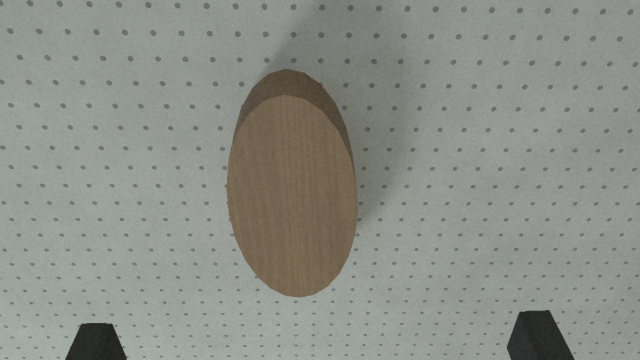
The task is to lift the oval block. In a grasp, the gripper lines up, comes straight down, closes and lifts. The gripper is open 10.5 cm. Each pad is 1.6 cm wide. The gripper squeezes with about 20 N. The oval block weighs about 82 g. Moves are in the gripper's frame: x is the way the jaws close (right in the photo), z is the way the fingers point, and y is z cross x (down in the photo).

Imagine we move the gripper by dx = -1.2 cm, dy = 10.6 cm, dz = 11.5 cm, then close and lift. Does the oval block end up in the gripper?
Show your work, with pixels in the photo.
Open fingertips: (203, 277) and (387, 272)
Their height above the table: 0.7 cm
Way in: clear.
The fingers overlap it by 1.6 cm from their tips.
They meet a corner or a slope.
That's too steep for friction to hold.
Answer: No.

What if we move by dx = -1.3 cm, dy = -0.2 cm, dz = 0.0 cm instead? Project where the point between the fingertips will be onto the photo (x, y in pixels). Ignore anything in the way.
(267, 332)
